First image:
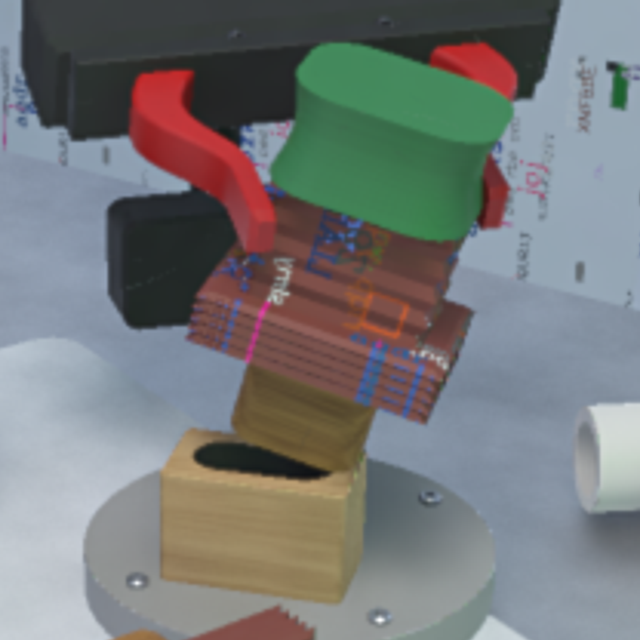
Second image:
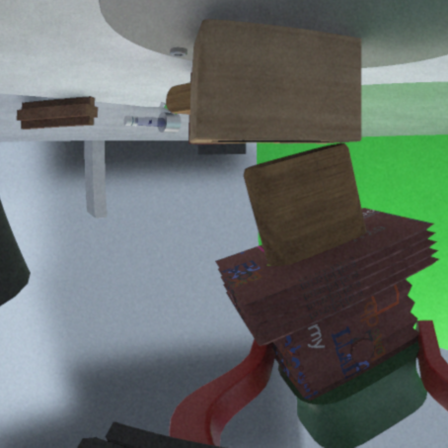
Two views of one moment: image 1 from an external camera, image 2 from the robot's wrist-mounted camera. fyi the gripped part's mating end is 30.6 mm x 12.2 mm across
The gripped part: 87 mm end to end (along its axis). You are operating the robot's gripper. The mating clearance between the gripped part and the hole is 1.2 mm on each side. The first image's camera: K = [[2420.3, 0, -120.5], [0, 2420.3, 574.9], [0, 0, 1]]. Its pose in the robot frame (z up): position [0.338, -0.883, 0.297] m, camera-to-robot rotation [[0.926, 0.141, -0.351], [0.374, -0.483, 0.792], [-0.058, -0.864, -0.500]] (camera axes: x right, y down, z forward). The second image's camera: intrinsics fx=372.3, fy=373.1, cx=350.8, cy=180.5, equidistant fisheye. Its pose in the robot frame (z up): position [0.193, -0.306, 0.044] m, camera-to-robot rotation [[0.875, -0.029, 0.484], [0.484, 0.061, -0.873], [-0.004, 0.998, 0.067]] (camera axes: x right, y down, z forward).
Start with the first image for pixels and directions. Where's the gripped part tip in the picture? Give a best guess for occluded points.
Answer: [293, 444]
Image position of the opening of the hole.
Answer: [263, 460]
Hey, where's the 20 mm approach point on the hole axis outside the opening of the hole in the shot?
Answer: [265, 381]
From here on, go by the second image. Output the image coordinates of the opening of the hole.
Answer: [272, 141]
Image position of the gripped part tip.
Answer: [296, 155]
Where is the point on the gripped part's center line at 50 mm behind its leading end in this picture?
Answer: [337, 317]
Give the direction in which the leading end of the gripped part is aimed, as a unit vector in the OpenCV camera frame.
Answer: [-0.21, -0.96, -0.19]
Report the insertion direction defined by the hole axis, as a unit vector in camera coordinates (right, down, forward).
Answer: [0.00, -1.00, -0.07]
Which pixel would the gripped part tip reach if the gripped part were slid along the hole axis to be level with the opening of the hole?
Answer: [296, 141]
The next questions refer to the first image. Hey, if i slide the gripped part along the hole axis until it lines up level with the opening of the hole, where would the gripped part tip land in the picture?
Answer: [292, 459]
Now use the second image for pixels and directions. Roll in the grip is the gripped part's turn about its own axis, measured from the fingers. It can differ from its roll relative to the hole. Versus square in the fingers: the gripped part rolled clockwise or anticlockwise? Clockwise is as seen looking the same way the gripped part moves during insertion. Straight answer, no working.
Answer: clockwise
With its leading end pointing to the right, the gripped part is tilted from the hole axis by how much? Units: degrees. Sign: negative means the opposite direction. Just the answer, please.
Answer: -13
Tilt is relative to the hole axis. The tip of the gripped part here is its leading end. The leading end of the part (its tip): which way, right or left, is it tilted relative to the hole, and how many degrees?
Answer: Left, 13°
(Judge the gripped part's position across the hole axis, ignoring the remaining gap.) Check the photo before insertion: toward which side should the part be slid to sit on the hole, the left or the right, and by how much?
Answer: The left, 7 mm
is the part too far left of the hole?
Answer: no
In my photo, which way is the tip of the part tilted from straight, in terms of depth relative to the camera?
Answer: Toward the camera
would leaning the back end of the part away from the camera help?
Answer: no
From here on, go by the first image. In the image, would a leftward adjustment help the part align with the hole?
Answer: Yes
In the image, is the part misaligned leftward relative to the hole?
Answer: No
